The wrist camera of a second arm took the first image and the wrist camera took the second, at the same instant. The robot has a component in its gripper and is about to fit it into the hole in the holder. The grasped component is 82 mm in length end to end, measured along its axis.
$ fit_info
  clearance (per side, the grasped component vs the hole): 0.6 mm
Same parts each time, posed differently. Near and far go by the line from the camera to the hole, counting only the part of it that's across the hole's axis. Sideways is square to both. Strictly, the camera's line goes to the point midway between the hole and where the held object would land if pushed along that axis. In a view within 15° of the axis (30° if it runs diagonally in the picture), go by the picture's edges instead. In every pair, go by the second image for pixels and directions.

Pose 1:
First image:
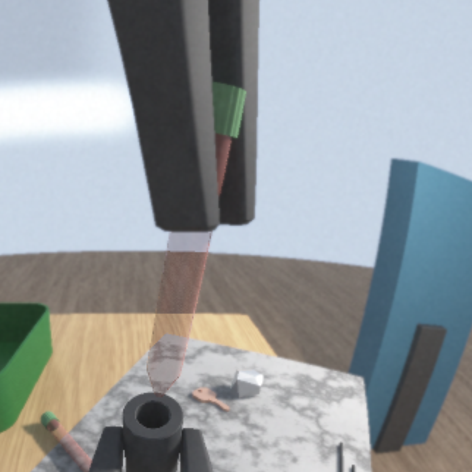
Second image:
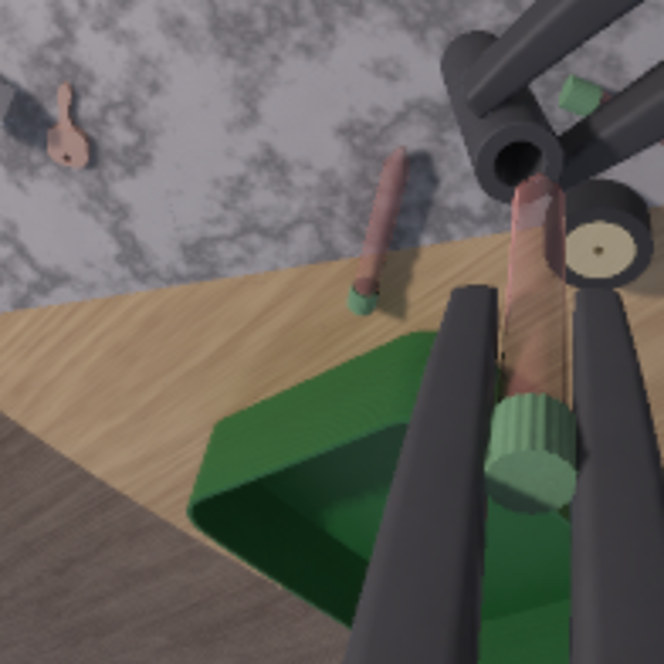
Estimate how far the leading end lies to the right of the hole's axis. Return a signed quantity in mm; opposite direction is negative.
3
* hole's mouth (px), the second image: [519, 164]
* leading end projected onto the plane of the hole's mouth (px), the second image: [527, 151]
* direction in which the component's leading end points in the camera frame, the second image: [0.05, -0.47, 0.88]

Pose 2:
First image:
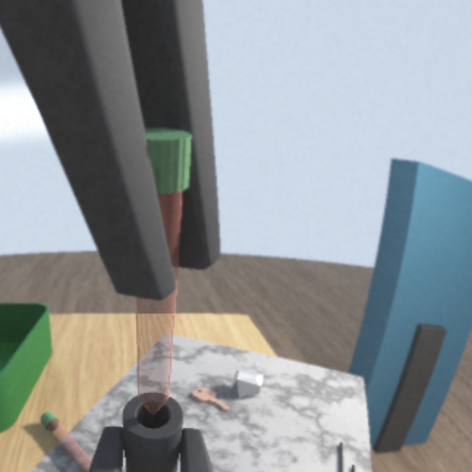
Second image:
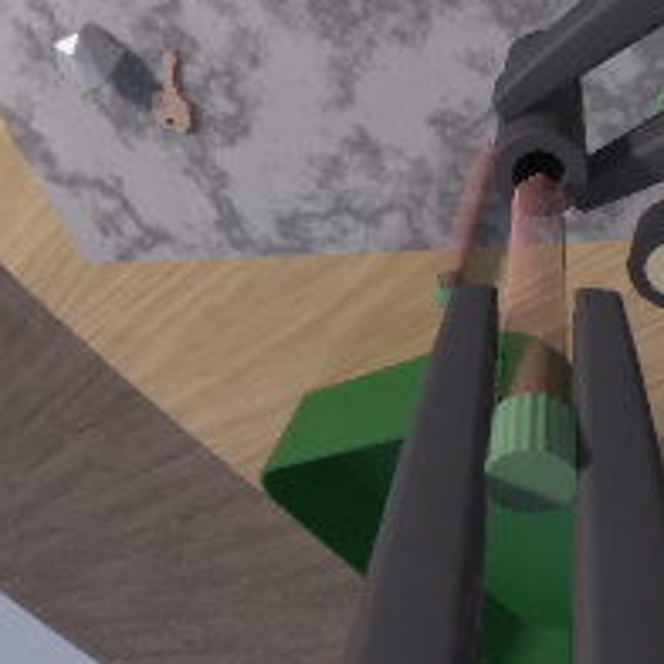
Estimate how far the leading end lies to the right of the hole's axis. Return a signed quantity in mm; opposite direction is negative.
0
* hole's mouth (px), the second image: [539, 175]
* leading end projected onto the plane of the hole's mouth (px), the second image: [539, 175]
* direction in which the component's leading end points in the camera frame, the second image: [0.05, -0.47, 0.88]

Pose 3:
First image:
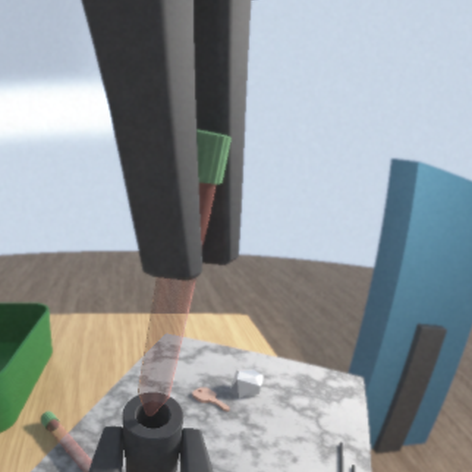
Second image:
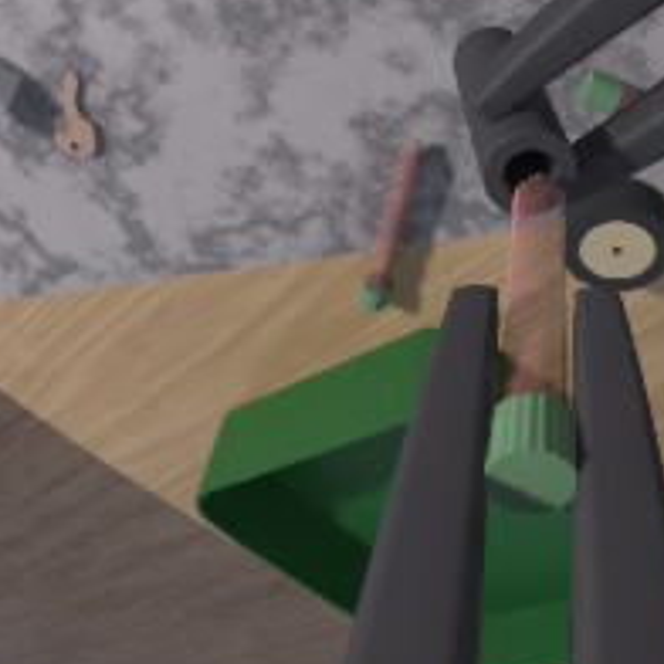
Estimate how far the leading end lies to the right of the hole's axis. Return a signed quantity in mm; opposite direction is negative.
1
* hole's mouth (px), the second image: [530, 174]
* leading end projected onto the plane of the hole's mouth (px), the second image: [538, 174]
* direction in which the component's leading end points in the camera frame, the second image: [0.05, -0.47, 0.88]

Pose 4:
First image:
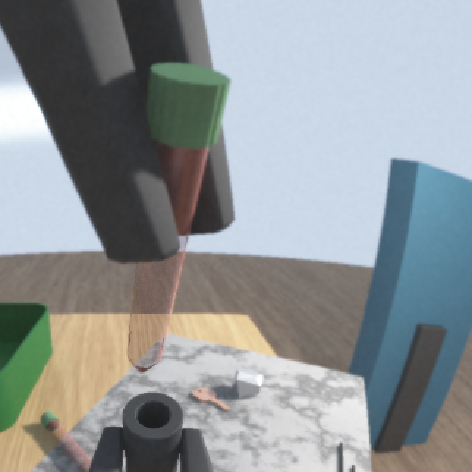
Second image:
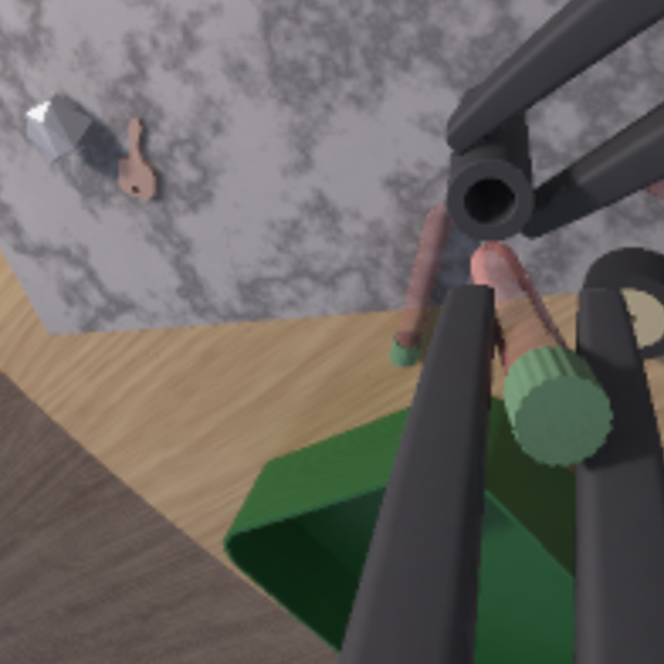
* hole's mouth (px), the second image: [490, 201]
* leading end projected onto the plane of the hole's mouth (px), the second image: [490, 221]
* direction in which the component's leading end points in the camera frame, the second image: [-0.12, -0.17, 0.98]

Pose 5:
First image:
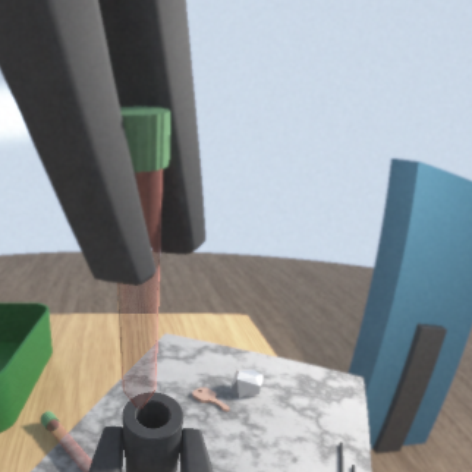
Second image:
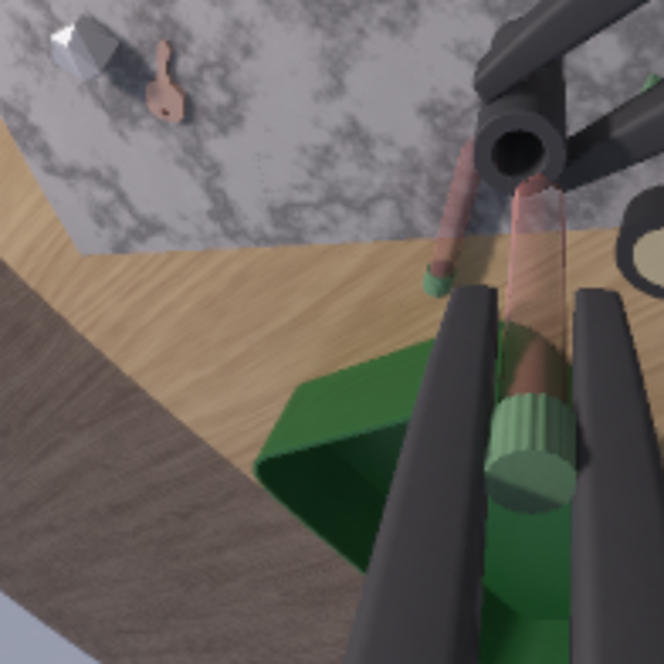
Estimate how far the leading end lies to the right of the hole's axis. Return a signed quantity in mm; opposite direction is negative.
4
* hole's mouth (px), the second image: [519, 155]
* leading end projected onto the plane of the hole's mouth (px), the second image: [540, 164]
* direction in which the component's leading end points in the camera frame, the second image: [0.05, -0.47, 0.88]

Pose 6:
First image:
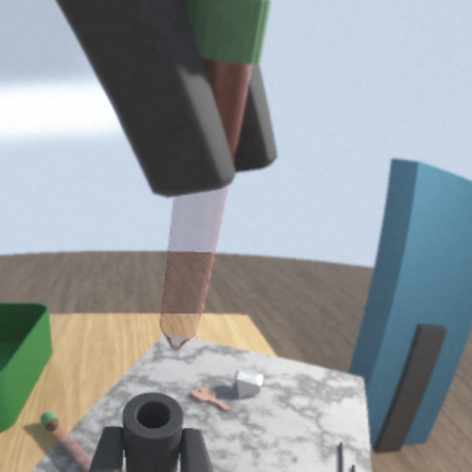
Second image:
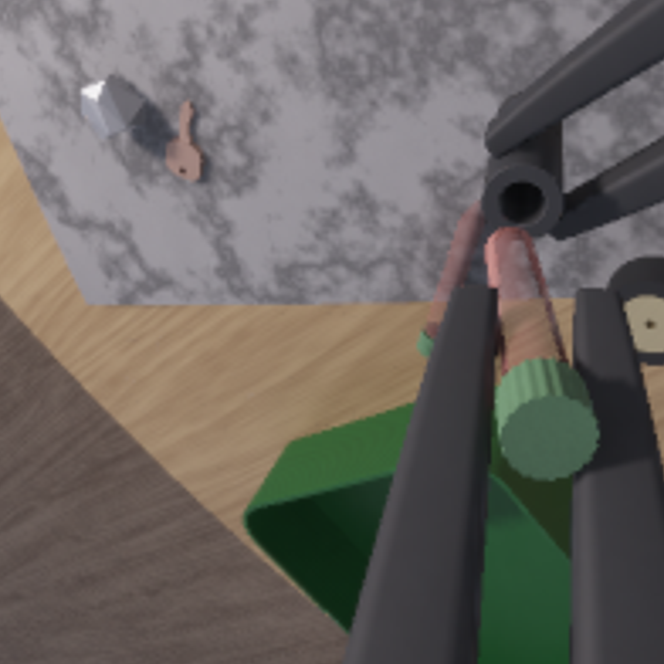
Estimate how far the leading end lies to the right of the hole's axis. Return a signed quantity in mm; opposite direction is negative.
-3
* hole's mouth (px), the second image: [522, 203]
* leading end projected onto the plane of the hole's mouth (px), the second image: [513, 183]
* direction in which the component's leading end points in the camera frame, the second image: [-0.06, -0.25, 0.97]
